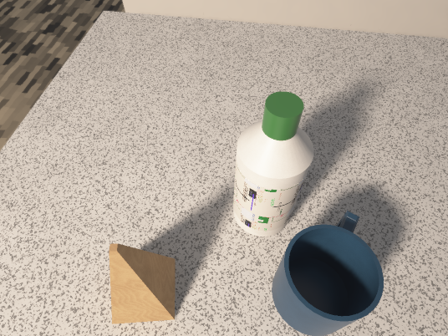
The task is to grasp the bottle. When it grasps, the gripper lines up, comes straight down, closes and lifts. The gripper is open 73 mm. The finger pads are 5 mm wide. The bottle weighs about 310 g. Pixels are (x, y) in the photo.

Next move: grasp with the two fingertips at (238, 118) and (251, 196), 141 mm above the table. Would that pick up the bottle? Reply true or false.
false
